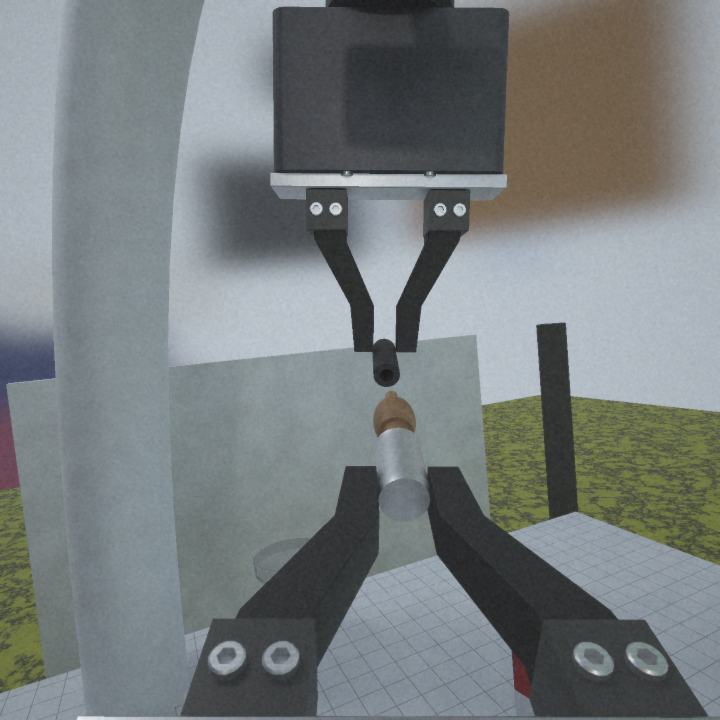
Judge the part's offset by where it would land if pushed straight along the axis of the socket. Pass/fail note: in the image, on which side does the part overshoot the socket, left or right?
Right

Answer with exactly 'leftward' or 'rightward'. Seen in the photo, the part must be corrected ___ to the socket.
leftward

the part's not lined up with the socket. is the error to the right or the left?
to the right

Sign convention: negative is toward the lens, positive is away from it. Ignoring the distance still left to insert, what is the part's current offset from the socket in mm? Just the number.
3

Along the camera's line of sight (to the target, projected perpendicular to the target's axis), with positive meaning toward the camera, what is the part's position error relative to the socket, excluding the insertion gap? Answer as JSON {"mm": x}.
{"mm": -3}
